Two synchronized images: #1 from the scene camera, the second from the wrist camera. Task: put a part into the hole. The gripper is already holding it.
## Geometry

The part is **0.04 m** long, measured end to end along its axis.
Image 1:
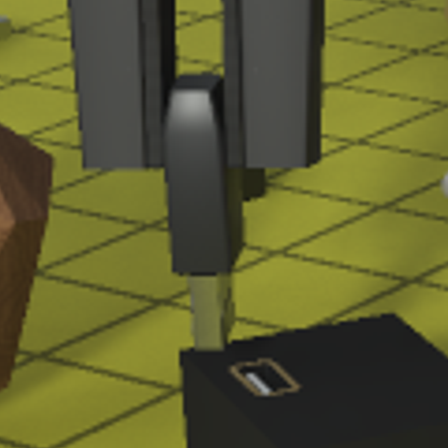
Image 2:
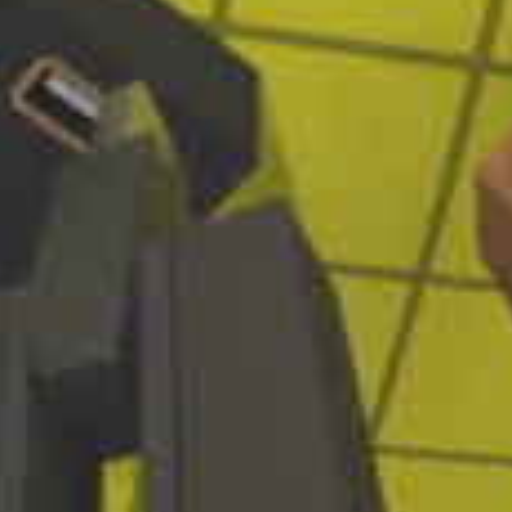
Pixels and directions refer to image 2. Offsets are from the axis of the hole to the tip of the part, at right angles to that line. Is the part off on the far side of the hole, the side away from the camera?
No
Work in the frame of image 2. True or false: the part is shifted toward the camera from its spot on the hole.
True
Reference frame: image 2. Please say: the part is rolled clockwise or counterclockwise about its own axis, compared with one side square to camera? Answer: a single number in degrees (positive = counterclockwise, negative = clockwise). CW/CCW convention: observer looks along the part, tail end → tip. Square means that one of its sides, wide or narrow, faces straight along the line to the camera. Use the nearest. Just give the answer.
33
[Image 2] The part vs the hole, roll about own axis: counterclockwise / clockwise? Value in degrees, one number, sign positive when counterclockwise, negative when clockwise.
-27
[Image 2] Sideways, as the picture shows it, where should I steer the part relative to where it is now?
Further left
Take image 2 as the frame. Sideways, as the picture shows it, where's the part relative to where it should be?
Too far right
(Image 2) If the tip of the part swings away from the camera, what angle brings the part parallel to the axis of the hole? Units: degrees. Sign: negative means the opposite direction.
0
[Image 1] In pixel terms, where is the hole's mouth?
(264, 378)
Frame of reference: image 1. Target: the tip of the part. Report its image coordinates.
(215, 336)
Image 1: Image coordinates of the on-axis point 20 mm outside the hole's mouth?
(255, 252)
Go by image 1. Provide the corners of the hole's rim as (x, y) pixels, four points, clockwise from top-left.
(234, 368), (266, 362), (294, 388), (262, 394)
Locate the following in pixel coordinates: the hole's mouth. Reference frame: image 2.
(81, 116)
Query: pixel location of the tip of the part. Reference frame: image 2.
(146, 136)
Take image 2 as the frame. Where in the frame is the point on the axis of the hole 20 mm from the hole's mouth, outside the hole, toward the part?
(53, 226)
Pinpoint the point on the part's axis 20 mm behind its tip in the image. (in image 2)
(127, 256)
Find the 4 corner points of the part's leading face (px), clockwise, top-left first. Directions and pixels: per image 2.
(99, 94), (141, 79), (191, 176), (150, 190)
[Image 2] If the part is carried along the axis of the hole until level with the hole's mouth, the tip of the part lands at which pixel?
(150, 105)
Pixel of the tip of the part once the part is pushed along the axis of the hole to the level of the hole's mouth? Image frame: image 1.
(217, 374)
